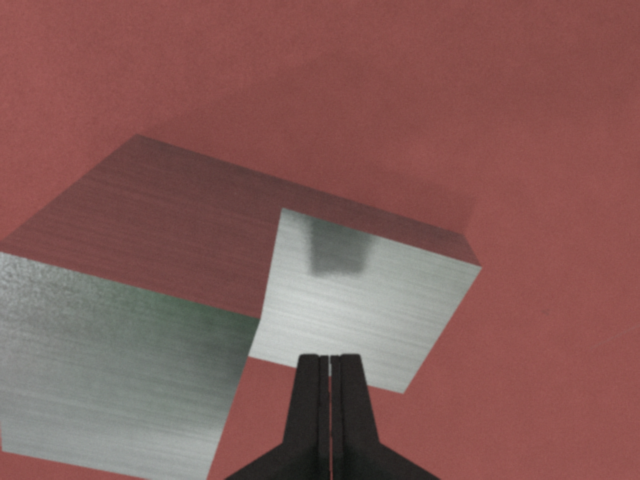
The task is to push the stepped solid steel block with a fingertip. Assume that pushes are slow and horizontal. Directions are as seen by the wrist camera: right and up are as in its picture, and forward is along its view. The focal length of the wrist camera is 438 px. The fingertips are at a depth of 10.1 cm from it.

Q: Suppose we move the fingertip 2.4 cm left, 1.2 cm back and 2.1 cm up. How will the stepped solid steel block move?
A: It slides, and turns counterclockwise by about 20° (seen from above).

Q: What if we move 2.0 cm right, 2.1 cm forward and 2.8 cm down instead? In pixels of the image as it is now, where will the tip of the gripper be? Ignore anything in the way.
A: (399, 456)

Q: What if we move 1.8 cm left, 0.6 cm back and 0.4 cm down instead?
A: (248, 403)
